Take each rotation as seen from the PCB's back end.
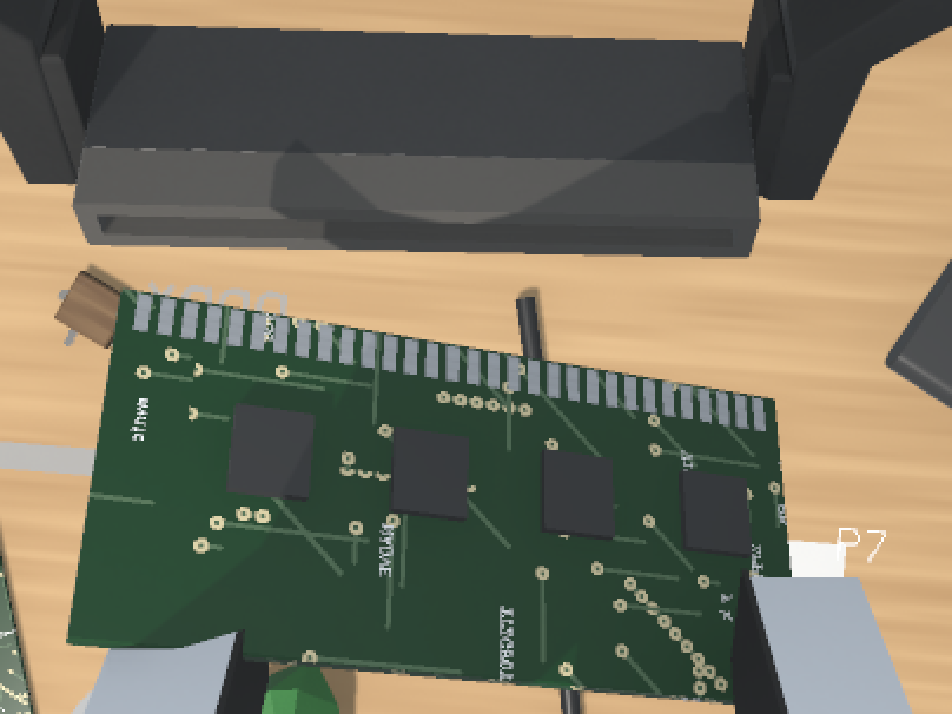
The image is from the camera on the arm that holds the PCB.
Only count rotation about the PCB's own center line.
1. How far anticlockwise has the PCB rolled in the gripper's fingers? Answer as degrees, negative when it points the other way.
-18

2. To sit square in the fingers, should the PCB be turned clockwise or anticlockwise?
Anticlockwise
